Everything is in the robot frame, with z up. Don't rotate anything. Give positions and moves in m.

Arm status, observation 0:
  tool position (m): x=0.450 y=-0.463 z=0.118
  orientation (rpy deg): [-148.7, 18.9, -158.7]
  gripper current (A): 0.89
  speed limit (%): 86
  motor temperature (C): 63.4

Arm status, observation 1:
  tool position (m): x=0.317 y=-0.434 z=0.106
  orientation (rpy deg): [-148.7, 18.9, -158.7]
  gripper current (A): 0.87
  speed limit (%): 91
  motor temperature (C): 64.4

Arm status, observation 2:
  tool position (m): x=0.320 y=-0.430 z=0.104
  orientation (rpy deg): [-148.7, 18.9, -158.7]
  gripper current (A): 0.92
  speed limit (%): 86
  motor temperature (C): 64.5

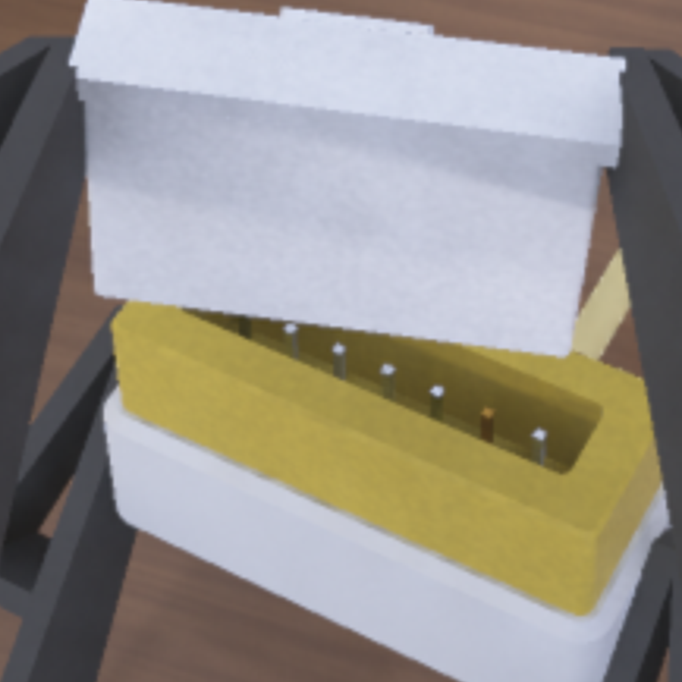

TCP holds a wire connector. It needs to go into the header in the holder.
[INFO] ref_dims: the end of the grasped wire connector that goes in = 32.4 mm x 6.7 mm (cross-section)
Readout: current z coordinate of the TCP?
0.104 m
